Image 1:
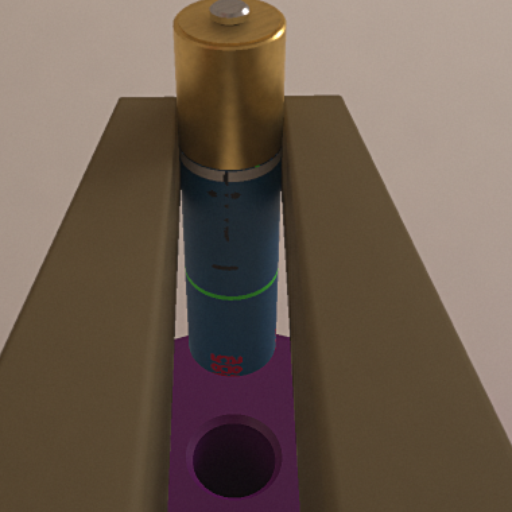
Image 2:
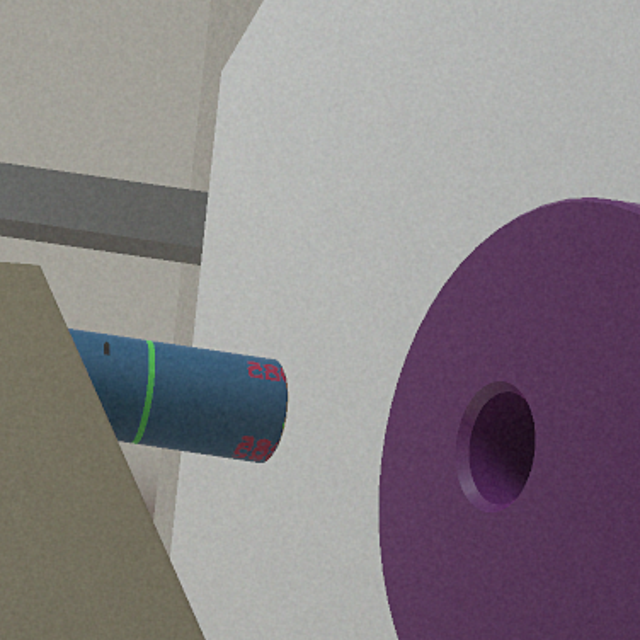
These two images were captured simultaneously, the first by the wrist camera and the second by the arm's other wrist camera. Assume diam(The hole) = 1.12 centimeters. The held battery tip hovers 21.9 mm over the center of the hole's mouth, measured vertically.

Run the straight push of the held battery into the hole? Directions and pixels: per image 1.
Yes. It's lined up and straight, so push it straight in.
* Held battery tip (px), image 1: (232, 343)
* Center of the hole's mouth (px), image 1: (233, 455)
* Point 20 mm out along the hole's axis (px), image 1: (233, 355)
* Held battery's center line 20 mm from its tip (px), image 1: (231, 217)
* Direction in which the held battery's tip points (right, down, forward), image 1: [0.02, 0.83, 0.55]
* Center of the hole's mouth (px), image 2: (492, 446)
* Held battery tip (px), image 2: (270, 411)
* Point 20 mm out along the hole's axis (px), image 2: (290, 415)
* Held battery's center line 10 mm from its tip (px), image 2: (171, 396)
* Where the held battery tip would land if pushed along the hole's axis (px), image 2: (491, 445)
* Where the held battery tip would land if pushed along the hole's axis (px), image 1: (233, 453)
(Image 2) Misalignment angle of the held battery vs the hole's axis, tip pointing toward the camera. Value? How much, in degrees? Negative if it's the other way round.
0
